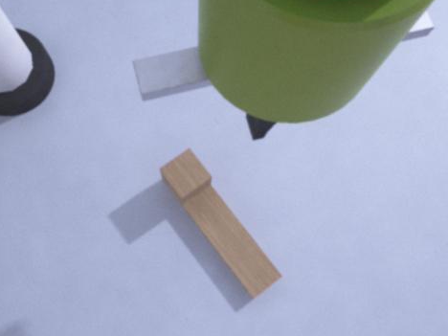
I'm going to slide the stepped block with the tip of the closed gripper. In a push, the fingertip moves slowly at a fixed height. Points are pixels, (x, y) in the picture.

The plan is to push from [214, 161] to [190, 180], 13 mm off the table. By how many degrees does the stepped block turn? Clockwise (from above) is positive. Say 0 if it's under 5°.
-15
